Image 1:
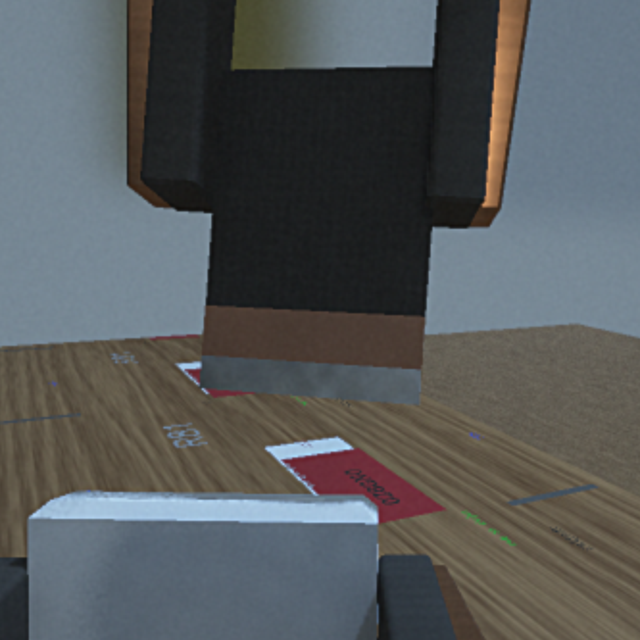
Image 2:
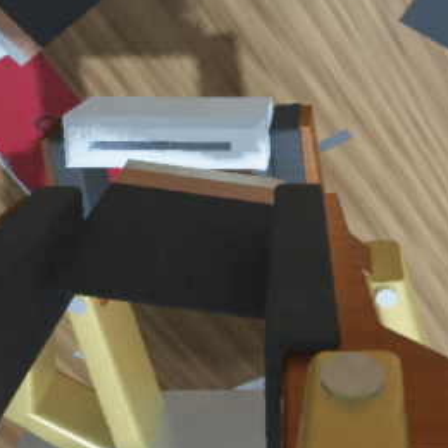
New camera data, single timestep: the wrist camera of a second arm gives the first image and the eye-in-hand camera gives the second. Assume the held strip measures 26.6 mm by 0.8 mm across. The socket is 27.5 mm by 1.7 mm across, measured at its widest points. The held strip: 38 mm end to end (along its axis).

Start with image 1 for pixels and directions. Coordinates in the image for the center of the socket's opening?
(206, 497)
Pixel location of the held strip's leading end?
(306, 396)
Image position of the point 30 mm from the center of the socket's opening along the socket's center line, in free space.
(208, 243)
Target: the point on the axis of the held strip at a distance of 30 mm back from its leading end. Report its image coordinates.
(324, 140)
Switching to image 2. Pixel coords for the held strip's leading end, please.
(206, 171)
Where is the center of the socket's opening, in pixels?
(158, 146)
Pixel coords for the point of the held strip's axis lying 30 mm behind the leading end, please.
(173, 263)
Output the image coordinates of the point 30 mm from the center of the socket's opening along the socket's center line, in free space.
(99, 217)
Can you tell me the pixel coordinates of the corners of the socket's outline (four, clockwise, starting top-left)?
(87, 141), (230, 142), (230, 151), (87, 149)
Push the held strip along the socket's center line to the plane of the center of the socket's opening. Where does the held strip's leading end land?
(219, 147)
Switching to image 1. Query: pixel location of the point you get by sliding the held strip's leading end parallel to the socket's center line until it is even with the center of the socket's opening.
(305, 499)
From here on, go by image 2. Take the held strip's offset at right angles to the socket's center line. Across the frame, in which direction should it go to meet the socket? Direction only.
left
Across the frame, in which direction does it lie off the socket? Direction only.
right
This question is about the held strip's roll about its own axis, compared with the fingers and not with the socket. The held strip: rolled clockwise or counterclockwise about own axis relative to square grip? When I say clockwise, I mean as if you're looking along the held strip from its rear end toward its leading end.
Clockwise
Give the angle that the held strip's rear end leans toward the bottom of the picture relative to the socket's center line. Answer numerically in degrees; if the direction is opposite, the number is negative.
-0.2
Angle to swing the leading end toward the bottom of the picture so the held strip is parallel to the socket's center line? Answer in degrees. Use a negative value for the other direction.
-0.2
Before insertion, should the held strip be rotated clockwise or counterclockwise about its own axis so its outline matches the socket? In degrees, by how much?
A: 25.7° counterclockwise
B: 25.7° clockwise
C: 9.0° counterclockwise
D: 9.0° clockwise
C
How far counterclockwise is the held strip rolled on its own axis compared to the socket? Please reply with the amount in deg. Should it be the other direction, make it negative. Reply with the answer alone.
-9.0
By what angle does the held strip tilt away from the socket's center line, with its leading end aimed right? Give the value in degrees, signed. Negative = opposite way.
-3.7
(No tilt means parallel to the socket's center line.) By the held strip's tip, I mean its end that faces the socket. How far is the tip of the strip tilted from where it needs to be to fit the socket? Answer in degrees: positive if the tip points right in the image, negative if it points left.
-3.7°
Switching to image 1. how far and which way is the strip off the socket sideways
11.5 mm right
